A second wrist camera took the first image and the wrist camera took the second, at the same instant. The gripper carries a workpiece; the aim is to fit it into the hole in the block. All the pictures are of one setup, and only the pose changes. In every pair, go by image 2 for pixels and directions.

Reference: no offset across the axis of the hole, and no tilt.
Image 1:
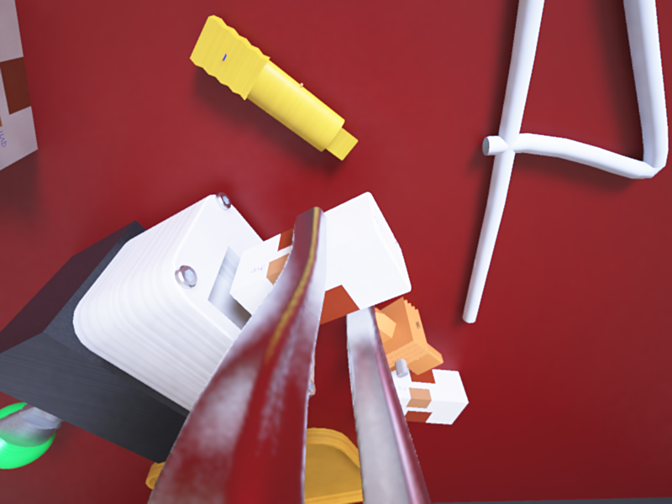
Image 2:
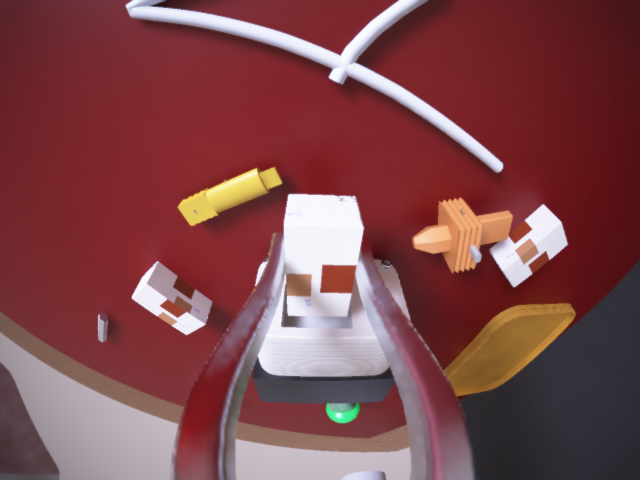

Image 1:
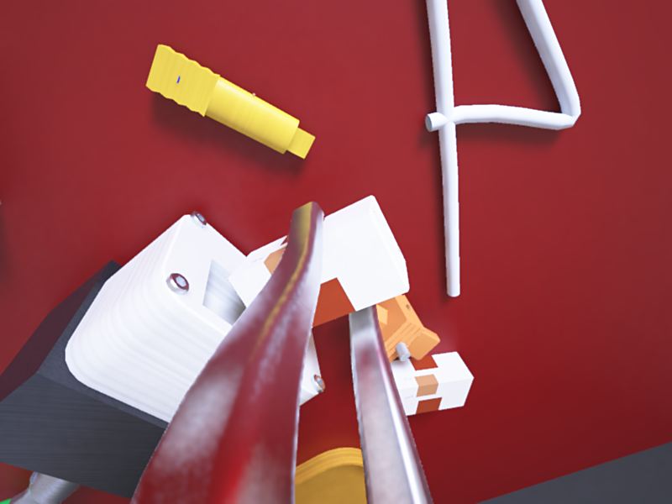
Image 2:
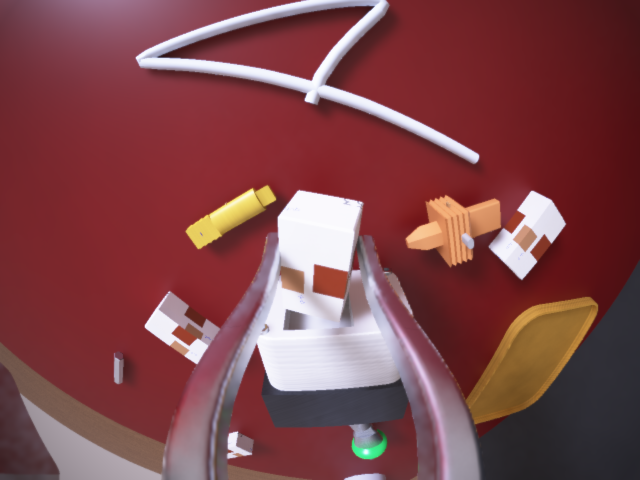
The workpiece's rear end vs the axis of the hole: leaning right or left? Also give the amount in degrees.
right, 6 degrees
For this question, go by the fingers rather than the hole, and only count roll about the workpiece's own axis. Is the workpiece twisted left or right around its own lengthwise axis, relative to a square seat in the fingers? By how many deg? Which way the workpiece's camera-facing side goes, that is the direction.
left, 17 degrees

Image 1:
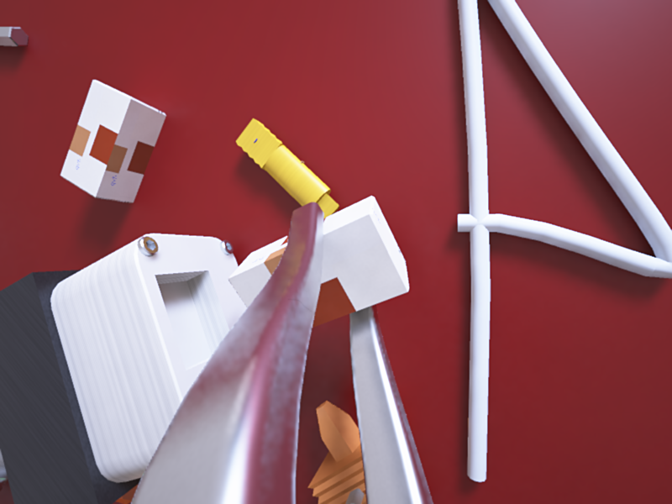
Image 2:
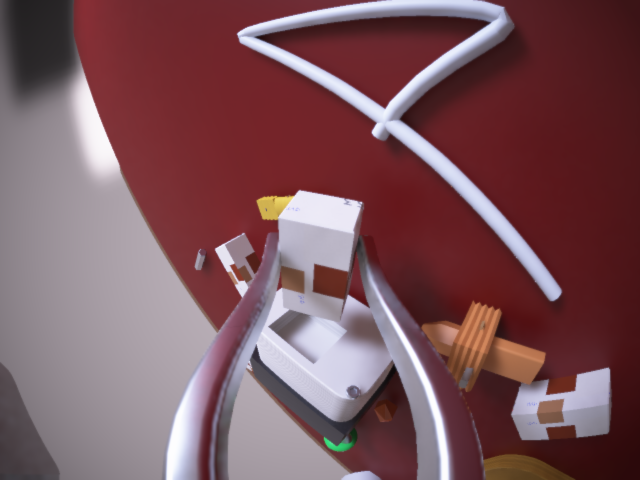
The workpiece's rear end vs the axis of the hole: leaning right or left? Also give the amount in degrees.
0 degrees
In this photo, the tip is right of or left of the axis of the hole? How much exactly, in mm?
right, 4.2 mm
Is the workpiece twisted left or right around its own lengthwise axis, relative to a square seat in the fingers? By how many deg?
left, 17 degrees

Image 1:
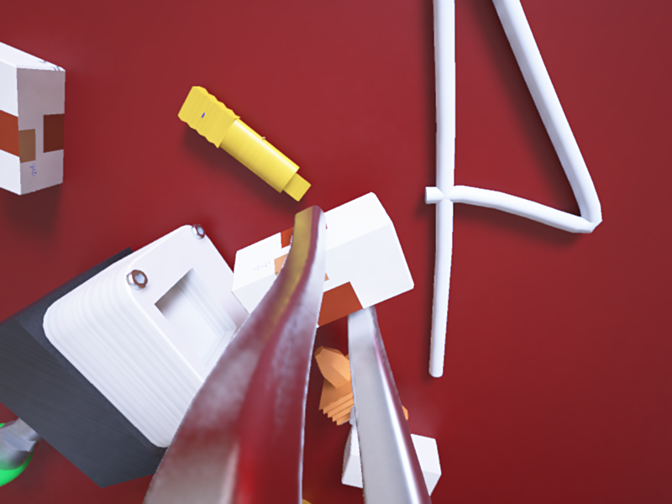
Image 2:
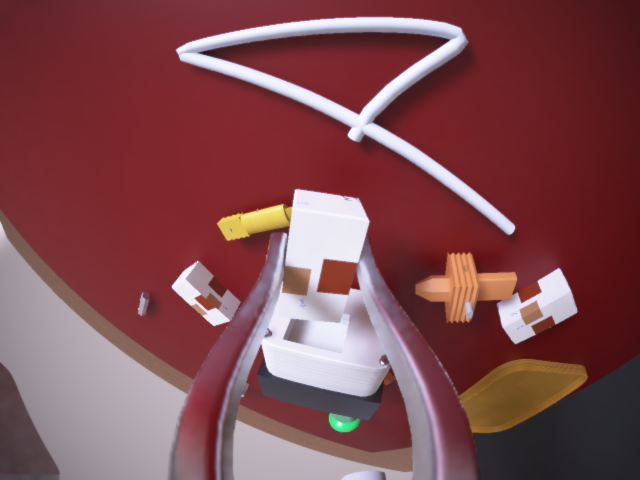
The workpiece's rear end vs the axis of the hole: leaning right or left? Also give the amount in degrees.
right, 7 degrees
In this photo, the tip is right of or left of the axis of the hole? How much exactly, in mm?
left, 4.8 mm
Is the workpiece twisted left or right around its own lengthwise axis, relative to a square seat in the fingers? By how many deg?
right, 1 degree

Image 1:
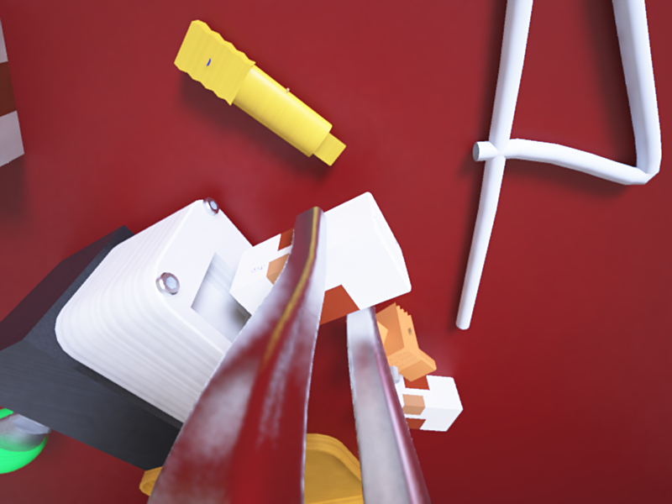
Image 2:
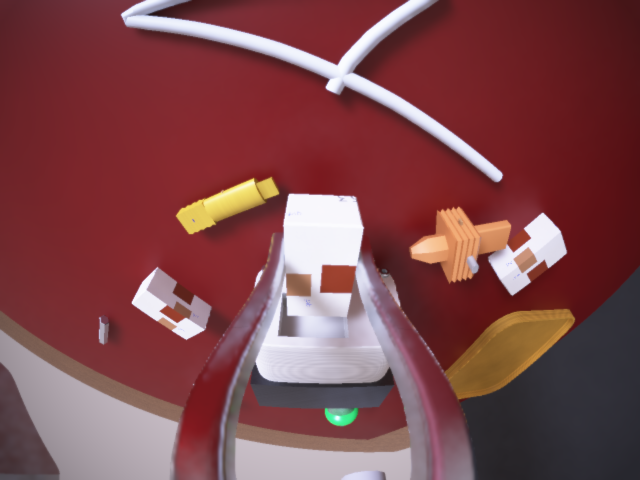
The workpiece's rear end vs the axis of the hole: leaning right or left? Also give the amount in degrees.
0 degrees
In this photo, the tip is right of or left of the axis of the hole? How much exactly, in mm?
right, 1.3 mm
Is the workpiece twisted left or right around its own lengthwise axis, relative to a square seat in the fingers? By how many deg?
0 degrees
